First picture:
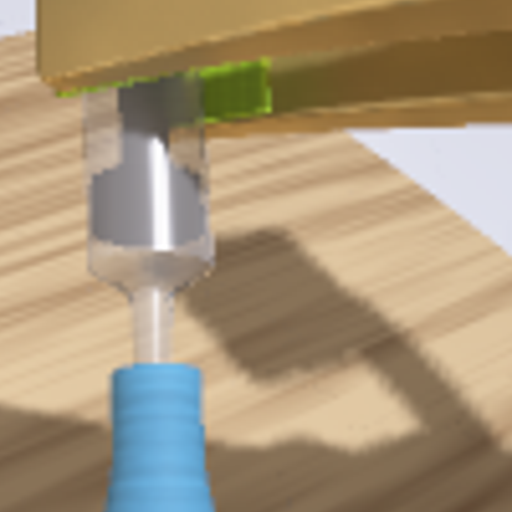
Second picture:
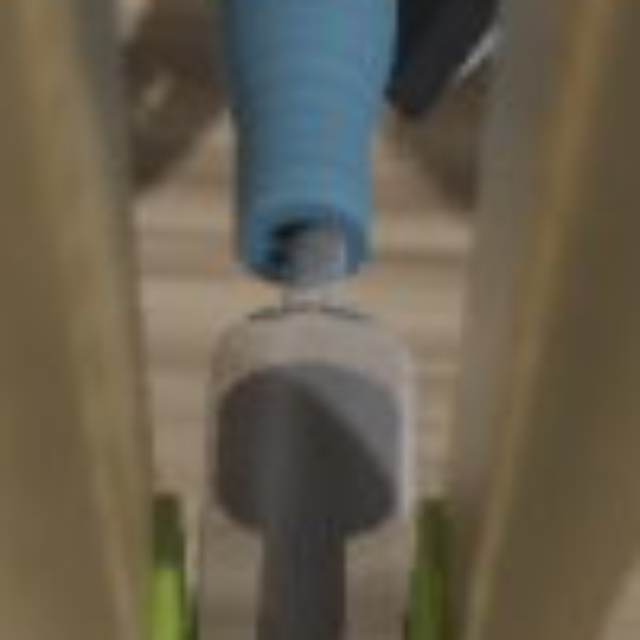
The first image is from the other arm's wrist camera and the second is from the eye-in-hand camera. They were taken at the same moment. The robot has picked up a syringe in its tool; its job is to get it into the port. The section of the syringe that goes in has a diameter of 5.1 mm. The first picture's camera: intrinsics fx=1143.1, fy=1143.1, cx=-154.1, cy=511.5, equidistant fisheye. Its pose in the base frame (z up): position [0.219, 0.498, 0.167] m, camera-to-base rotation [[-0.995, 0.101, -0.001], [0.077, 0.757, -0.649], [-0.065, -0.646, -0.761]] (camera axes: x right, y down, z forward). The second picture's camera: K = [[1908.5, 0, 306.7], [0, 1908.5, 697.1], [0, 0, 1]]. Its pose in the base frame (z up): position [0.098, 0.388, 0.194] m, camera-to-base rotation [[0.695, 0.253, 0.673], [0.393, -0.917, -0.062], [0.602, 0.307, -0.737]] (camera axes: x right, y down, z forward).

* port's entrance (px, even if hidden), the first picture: x=155, y=370
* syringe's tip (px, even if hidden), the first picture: x=152, y=366
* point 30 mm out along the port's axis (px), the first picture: x=142, y=116
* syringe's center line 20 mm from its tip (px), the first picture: x=147, y=194
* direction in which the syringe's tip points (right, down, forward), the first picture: [-0.02, 1.00, -0.06]
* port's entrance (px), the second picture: x=302, y=246
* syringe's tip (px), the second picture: x=316, y=247
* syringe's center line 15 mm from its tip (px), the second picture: x=309, y=414
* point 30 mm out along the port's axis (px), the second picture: x=298, y=599
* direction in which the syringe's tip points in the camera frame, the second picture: [0.04, -0.88, 0.48]
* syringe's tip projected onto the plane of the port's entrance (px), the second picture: x=316, y=245
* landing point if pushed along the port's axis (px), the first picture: x=152, y=368

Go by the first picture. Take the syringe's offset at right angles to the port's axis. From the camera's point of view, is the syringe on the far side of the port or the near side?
The near side

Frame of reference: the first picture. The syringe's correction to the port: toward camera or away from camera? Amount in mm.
Away from camera, 1.0 mm.

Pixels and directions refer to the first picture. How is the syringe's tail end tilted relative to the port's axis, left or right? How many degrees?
right, 1 deg
